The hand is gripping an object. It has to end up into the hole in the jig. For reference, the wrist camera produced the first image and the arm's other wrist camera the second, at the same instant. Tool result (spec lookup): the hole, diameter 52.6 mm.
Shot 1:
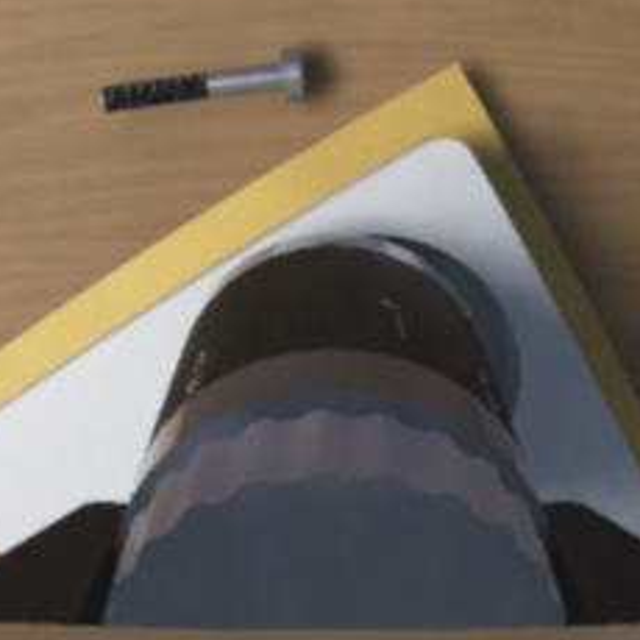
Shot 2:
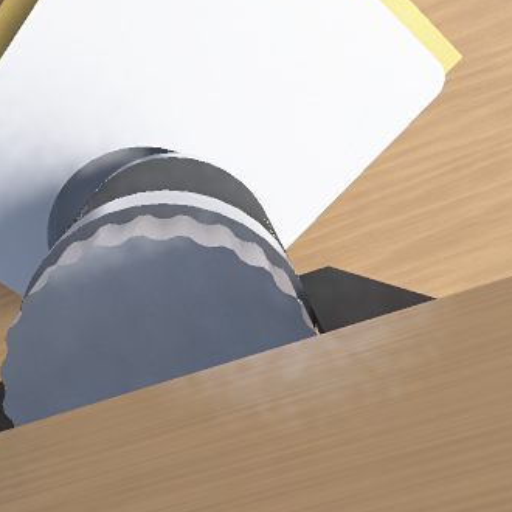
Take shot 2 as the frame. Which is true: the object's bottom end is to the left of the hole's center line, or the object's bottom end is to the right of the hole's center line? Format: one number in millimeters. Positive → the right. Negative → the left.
7.8
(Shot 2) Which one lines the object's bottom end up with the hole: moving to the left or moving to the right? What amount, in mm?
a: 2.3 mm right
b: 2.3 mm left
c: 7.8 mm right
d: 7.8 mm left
d
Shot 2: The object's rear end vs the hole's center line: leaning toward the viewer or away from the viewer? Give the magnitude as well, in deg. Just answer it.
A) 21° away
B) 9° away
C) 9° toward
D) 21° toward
C
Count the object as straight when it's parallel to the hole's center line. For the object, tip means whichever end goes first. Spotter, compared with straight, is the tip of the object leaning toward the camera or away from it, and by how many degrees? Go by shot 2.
Away from the camera, 9°
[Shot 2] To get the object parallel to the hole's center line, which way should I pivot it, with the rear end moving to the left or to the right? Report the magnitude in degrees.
right, 3°
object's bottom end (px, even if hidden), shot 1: (332, 372)
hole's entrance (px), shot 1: (374, 382)
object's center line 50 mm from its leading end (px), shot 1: (333, 537)
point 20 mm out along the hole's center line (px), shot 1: (379, 416)
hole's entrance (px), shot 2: (145, 242)
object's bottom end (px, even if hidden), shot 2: (174, 248)
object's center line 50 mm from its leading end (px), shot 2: (167, 324)
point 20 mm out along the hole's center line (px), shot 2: (144, 276)
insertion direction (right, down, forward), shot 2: [-0.03, -0.47, 0.88]
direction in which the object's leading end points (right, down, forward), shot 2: [0.03, -0.33, 0.94]
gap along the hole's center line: 3.9 mm
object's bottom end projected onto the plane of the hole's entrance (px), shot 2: (173, 242)
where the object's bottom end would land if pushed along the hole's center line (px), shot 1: (332, 366)
